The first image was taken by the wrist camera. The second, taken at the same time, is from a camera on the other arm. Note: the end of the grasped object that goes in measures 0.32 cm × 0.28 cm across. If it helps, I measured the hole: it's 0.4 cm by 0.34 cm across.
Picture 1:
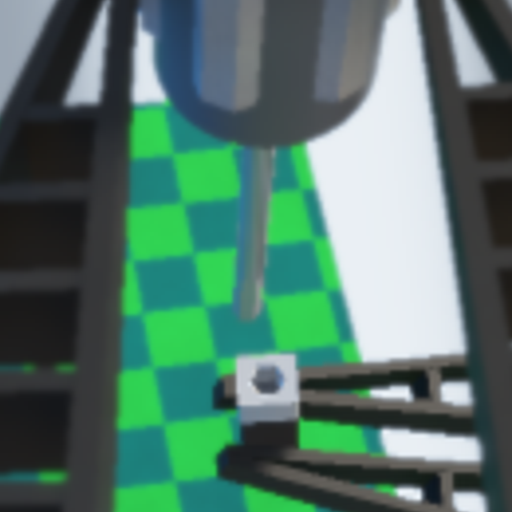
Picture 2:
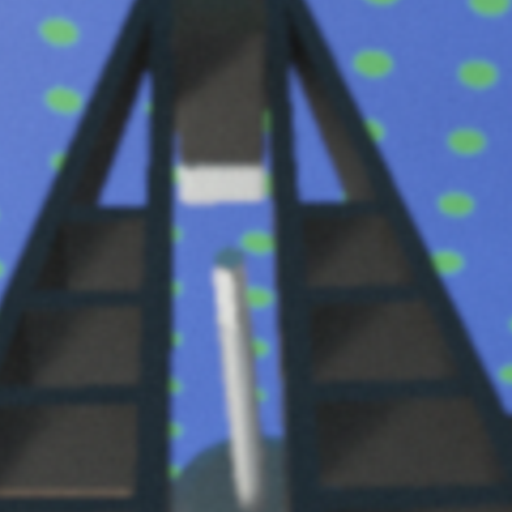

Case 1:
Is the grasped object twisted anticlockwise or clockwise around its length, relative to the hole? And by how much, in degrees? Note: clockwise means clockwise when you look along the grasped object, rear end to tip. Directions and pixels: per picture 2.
Unclear from this view: probably between 25 degrees clockwise and 5 degrees anticlockwise. I'd look again from closer, or from another side.
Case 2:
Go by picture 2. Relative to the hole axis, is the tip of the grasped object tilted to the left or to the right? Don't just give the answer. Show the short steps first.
Tip at (229, 258)
50 mm back along its center line: (253, 506)
If it were straight, that would be at (232, 480)
The difference has a component of 20.9 px to the right
At about 9.03 px/mm, that's 20.9 / 9.03 = 2.3 mm
Its rear end leans asin(2.3 / 50) = 3° that way, so its tip points to the left
Final answer: Left
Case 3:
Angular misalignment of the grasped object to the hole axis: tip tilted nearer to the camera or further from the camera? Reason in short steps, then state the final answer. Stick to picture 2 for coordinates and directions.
Tip at (229, 258)
50 mm back along its center line: (253, 506)
If it were straight, that would be at (232, 480)
The difference has a component of 26.3 px nearer to the camera
At about 8.25 px/mm, that's 26.3 / 8.25 = 3.2 mm
Its rear end leans asin(3.2 / 50) = 4° that way, so its tip points further from the camera
Final answer: Further
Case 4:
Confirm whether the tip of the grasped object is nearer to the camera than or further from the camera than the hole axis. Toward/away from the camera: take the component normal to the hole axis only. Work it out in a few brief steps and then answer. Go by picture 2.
Picture 2: tip at (229, 258), hole at (221, 163)
Picture 1: tip at (246, 310), hole at (266, 379)
Let g be the gap along the axis, d the offset away from picture 2's camera, and s the offset to the right in picture 2
s ≈ 0.5 mm
In picture 2 it looks 8.5 mm out along the axis: 0.54 g - 0.84 d = 8.5
In picture 1 it looks -1.8 mm across the axis (right is positive): -1.0 d + 0.01 s = -1.8
Solving: g = 18.5 mm, d = 1.8 mm
Final answer: Further
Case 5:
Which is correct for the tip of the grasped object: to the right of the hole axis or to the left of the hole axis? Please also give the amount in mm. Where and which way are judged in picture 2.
Right, 0.5 mm
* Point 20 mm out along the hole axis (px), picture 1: (262, 300)
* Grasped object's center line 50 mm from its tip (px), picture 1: (265, 62)
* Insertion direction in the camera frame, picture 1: [0.03, 0.63, 0.77]
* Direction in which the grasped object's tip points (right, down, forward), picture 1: [-0.04, 0.60, 0.80]
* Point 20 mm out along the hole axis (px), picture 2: (224, 282)
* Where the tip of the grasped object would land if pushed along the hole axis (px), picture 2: (227, 144)
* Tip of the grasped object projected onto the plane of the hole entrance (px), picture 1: (251, 384)
